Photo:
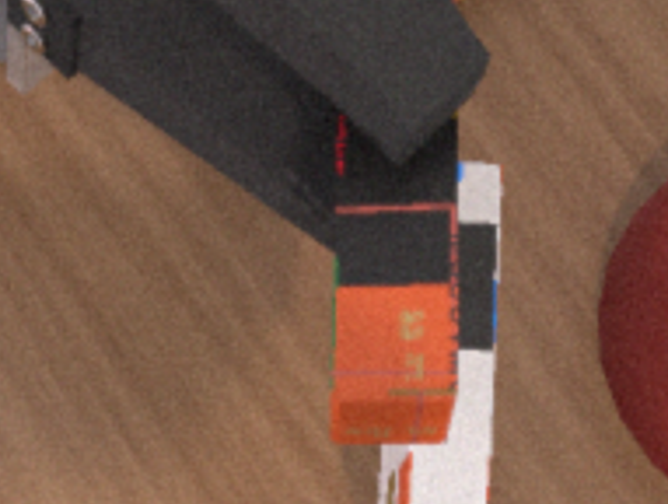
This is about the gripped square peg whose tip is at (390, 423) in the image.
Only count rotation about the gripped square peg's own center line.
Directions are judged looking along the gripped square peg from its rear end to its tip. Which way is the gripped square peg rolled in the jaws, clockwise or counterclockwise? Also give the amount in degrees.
clockwise, 17°
